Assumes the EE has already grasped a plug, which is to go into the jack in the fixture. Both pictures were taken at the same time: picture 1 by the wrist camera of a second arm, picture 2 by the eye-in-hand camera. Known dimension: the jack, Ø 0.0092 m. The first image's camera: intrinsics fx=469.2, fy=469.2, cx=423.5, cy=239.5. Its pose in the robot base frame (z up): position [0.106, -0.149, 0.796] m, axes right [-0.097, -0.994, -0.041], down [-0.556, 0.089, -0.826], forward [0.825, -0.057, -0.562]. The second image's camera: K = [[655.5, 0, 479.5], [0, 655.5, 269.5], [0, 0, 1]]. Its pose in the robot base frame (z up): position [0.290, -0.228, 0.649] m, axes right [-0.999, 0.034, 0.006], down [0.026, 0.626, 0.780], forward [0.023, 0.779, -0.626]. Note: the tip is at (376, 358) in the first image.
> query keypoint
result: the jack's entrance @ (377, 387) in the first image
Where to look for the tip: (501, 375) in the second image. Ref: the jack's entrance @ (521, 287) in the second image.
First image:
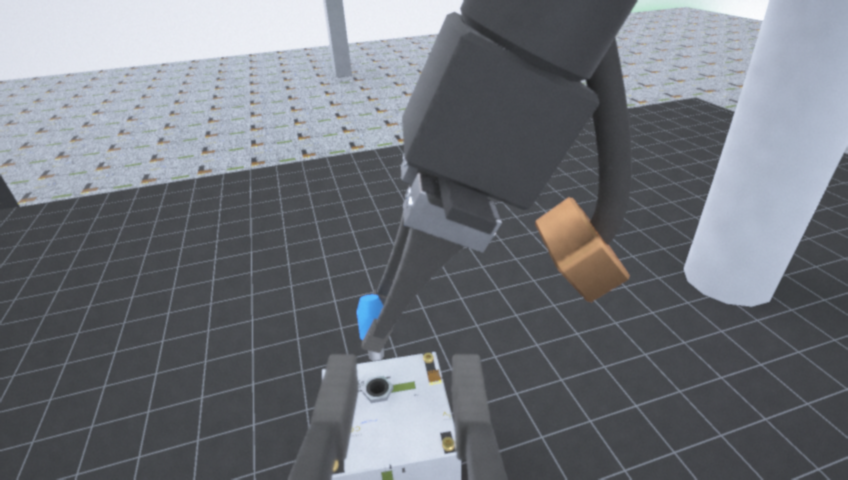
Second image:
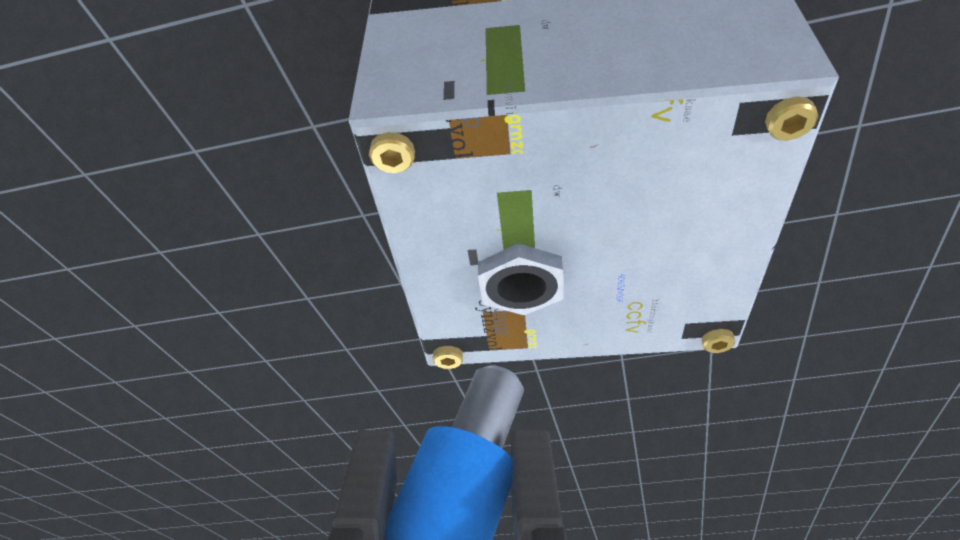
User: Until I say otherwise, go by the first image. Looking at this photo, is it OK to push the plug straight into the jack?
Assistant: Not yet. Swing the plug's tail end 21° toward the camera, pivoting on its tip. Shift the plug 2.0 mm left and 4.0 mm toward the camera. Then push it straight in.
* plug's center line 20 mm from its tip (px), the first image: (372, 325)
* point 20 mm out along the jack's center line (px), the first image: (373, 363)
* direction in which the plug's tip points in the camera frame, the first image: [0.09, 0.97, 0.23]
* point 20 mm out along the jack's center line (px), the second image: (527, 383)
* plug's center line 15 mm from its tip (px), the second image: (468, 457)
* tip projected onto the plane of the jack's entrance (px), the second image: (499, 283)
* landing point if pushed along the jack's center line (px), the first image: (380, 381)
